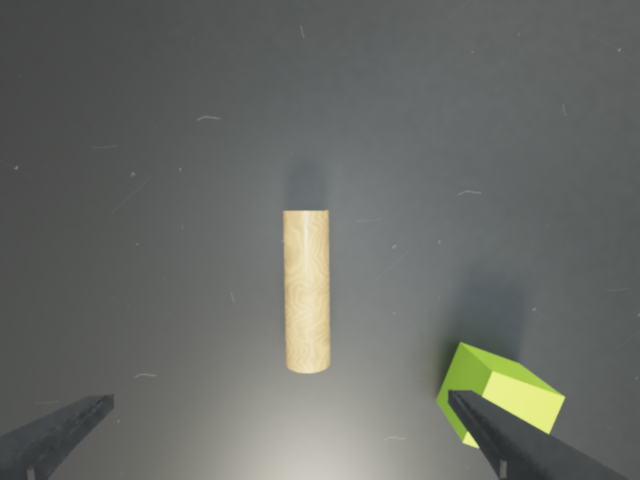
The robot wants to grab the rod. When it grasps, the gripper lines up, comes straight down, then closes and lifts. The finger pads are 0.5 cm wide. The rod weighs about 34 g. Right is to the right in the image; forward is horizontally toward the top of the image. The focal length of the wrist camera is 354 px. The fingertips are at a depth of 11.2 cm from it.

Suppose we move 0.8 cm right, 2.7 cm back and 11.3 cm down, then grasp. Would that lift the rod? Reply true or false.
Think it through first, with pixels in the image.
Open fingertips: [228, 347] and [392, 345]
Their height above the table: 0.9 cm
Way in: clear.
The fingers overlap it by 1.8 cm from their tips.
Width at the pads: 2.7 cm
Once gripped, the pads press on it head-on.
Weight: about 34 g
Center of mass: [307, 288], 3.8 cm horizontally from the middle of where it's gripped
The pads can hold that.
Answer: true
